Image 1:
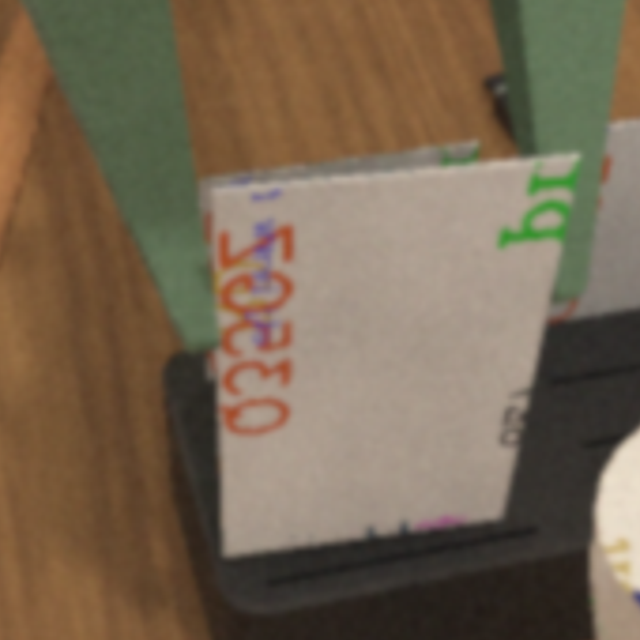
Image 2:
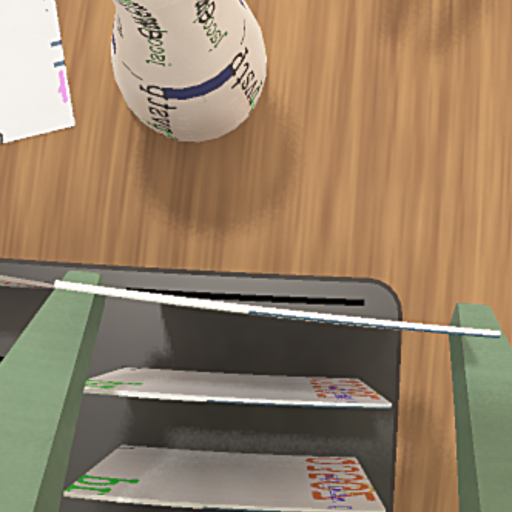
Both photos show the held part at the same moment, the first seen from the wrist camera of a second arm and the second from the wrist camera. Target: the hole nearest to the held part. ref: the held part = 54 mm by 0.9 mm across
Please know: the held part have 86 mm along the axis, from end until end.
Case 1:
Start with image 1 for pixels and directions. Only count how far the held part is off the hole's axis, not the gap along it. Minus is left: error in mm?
-8.3 mm
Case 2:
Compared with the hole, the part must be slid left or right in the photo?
Right
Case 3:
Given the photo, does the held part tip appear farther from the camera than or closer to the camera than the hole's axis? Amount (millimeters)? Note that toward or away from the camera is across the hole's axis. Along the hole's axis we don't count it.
farther, 0.5 mm
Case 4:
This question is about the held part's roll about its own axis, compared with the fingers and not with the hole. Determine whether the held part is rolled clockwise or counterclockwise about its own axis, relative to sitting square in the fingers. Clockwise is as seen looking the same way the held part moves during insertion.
clockwise
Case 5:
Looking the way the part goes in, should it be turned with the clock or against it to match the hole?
Against it
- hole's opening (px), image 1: (406, 555)
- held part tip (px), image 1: (365, 535)
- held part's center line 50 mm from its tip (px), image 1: (383, 350)
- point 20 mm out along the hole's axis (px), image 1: (415, 490)
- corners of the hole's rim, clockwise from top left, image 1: (271, 579), (533, 526), (536, 533), (273, 586)
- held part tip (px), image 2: (276, 314)
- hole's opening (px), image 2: (244, 297)
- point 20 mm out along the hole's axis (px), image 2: (240, 295)
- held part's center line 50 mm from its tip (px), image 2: (277, 313)
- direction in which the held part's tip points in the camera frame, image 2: [-0.02, 0.16, 0.99]
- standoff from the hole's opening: 4.2 mm
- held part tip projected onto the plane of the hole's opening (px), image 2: (276, 315)
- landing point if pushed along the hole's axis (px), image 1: (363, 548)
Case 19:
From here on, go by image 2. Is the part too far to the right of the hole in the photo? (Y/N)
Y
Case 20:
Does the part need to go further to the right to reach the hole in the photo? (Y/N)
N
